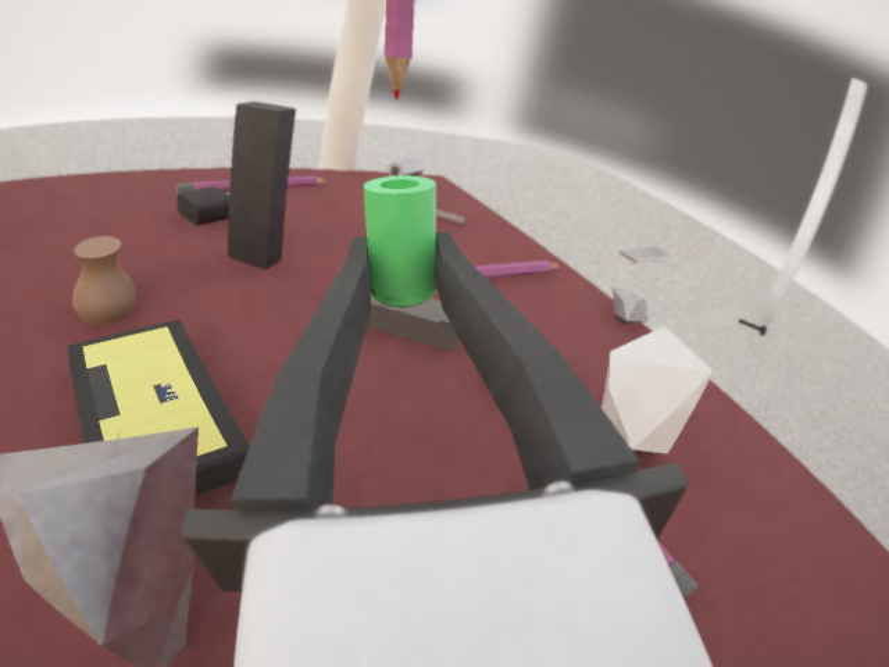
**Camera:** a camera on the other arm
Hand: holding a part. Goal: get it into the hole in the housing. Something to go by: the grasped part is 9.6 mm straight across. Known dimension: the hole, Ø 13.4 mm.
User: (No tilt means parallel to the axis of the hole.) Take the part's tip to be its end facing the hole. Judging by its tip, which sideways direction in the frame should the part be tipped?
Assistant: Right

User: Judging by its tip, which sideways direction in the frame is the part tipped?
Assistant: Left

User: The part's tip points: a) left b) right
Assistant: a
